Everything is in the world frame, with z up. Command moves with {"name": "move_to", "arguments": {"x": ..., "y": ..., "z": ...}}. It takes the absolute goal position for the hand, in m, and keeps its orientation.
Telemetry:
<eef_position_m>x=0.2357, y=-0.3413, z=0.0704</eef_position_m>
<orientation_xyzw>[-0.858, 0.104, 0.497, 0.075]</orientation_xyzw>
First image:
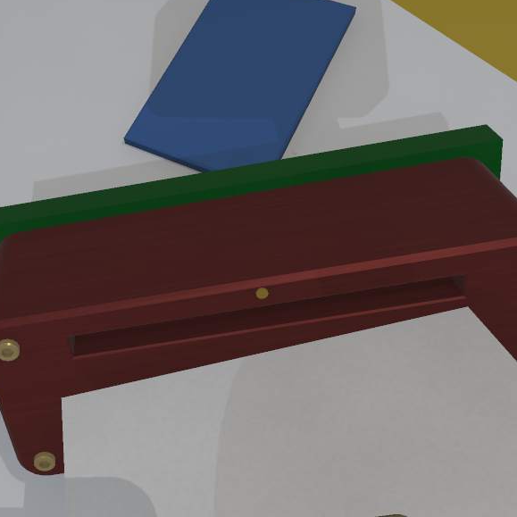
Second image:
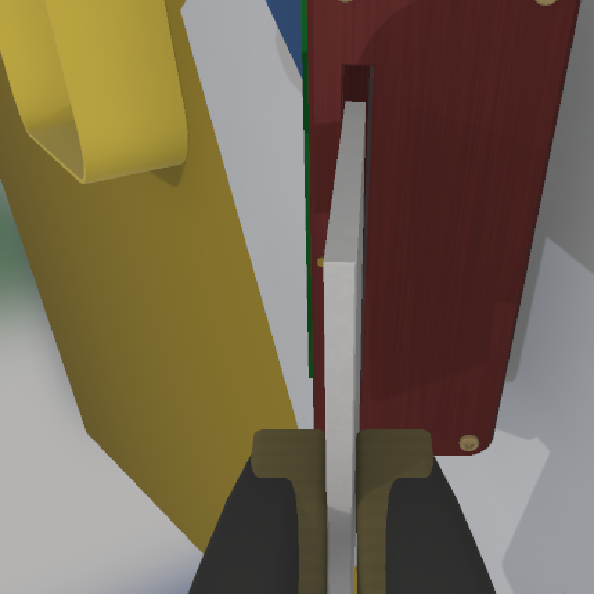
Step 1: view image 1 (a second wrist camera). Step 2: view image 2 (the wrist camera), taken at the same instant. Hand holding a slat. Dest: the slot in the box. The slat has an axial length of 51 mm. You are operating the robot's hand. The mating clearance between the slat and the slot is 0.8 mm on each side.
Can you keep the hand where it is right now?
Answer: {"name": "move_to", "arguments": {"x": 0.2357, "y": -0.3413, "z": 0.0704}}

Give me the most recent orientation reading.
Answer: [-0.858, 0.104, 0.497, 0.075]
